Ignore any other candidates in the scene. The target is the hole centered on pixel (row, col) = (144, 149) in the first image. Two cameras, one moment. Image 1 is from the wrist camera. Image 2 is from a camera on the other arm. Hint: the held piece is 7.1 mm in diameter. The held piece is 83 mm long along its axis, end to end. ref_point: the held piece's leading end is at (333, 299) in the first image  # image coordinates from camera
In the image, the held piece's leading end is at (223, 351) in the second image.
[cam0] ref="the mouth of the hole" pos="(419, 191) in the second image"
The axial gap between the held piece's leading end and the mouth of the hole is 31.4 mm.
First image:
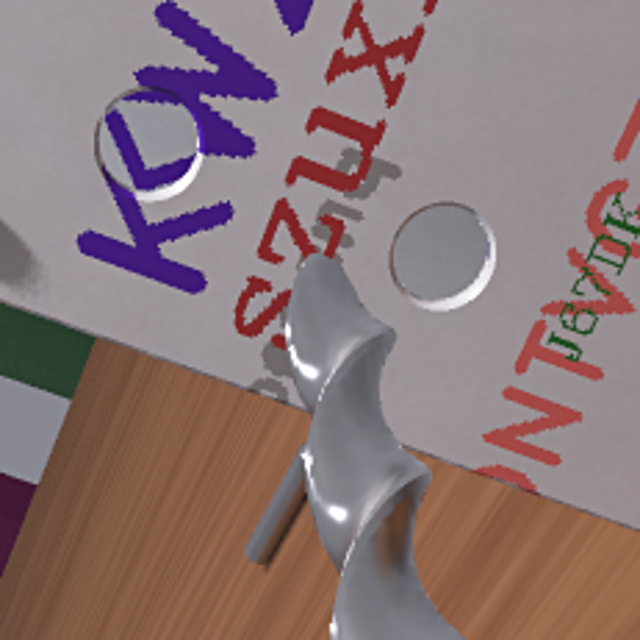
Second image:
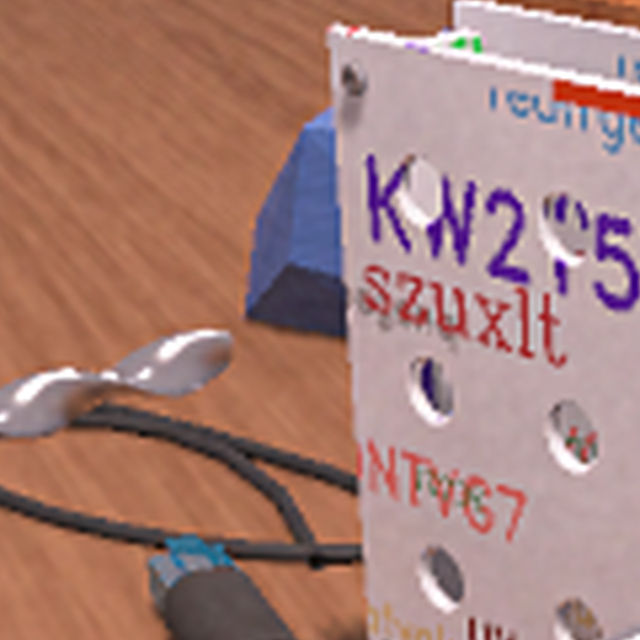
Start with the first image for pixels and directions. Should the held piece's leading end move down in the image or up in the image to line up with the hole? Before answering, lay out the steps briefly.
Leading end at (333, 299), hole at (149, 144)
Gap along the axis ≈ 31.4 mm
Pushed straight in, it lands at (297, 192)
Its miss has a component of 48.1 px down in the image
Scale that way ≈ 12.98 px/mm
Offset = 48.1 / 12.98 = 3.7 mm
Answer: up

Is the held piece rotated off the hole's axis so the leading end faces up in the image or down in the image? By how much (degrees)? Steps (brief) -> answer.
Leading end at (333, 299)
30 mm back along its center line: (379, 533)
If it were straight, that would be at (384, 455)
The difference has a component of 80.6 px down in the image
At about 17.91 px/mm, that's 80.6 / 17.91 = 4.5 mm
Its rear end leans asin(4.5 / 30) = 9° that way, so its leading end points up in the image
Answer: up, 9°

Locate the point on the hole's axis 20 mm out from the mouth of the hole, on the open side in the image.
(150, 202)

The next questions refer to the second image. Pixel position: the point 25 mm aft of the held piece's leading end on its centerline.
(26, 409)

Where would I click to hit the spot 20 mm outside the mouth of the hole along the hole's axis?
(289, 225)

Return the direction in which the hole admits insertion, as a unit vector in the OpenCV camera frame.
[0.70, -0.31, 0.64]

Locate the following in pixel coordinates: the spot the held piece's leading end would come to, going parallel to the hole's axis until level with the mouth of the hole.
(428, 291)
